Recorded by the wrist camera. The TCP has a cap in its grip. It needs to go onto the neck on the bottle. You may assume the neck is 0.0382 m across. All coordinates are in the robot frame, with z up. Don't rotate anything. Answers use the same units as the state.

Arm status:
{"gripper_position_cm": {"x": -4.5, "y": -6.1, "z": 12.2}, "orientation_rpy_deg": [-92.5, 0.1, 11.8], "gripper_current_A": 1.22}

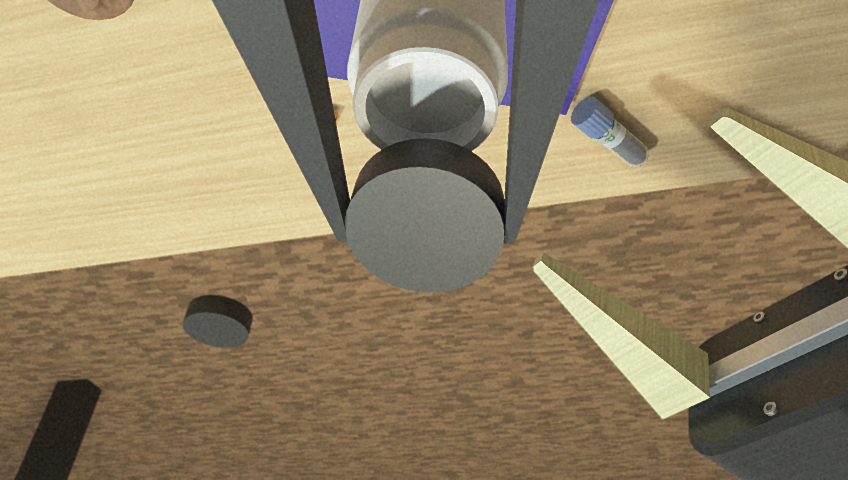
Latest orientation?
[-92.5, 0.1, 11.8]
